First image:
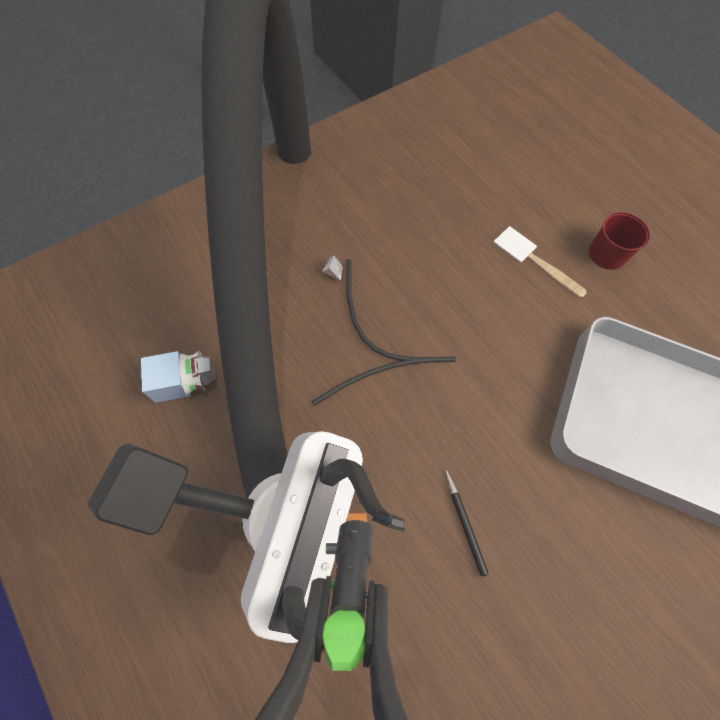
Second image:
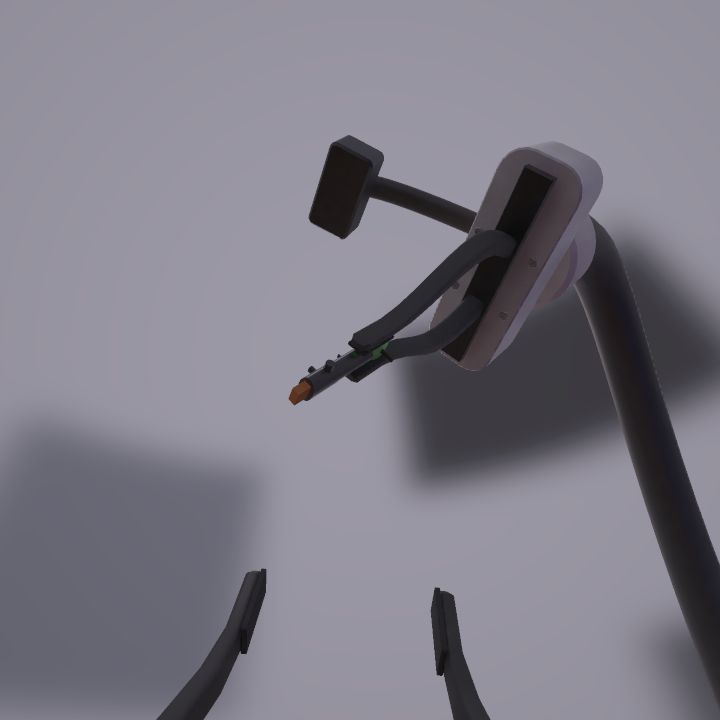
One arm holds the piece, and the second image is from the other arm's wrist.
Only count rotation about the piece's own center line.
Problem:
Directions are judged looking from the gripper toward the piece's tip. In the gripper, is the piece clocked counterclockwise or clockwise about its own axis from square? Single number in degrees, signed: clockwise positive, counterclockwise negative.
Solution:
-8
